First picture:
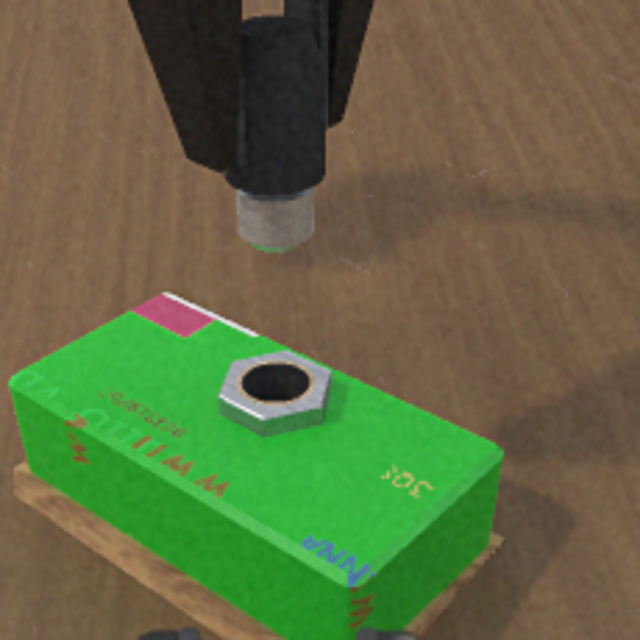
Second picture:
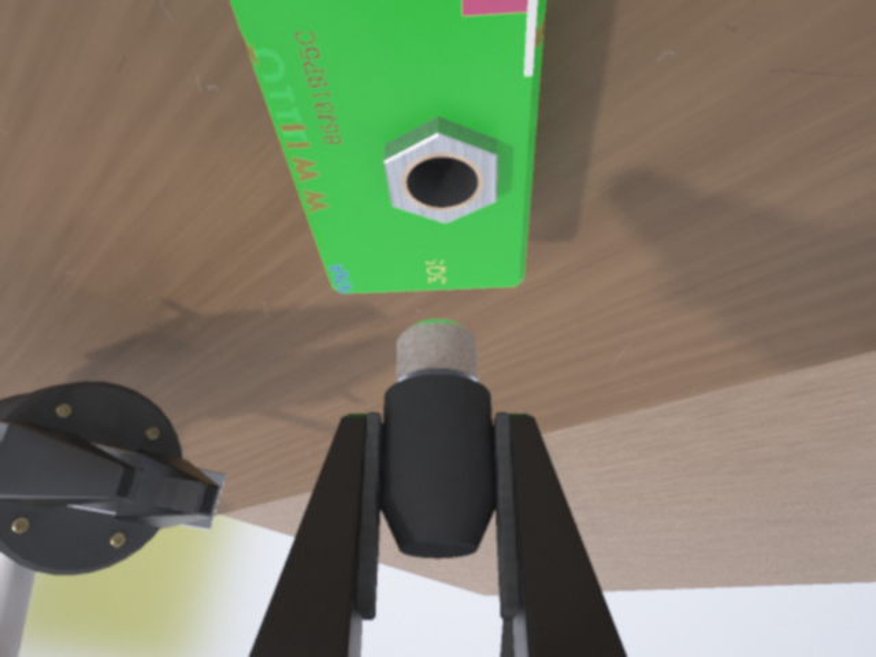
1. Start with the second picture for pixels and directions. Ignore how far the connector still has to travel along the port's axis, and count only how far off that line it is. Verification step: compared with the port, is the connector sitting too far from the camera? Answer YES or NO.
YES
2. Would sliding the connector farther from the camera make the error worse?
Yes
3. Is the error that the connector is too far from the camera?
Yes
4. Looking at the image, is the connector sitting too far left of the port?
Yes
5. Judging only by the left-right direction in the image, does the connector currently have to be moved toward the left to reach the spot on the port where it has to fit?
No
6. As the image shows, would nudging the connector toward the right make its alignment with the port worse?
No
